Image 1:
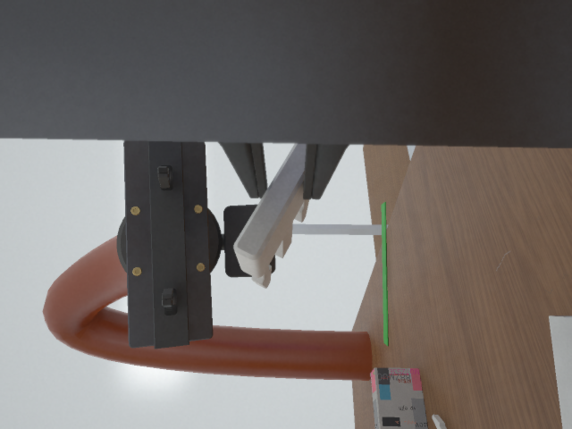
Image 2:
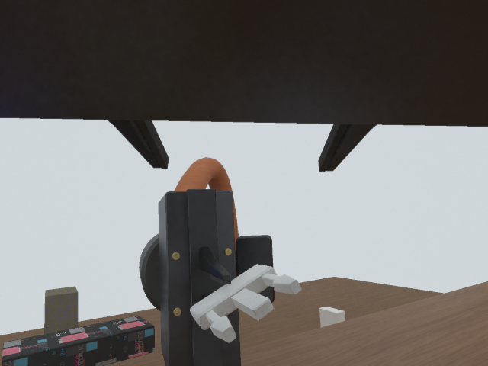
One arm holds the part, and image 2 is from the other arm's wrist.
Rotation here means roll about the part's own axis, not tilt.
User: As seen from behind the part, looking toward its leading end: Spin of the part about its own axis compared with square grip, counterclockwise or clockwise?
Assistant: clockwise
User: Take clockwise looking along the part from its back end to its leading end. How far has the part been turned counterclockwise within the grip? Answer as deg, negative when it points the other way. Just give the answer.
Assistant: -26
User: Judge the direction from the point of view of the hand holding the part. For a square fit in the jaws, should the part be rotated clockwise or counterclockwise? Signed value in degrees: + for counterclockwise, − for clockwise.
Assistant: +26
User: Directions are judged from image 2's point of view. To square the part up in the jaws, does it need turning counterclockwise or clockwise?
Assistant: clockwise
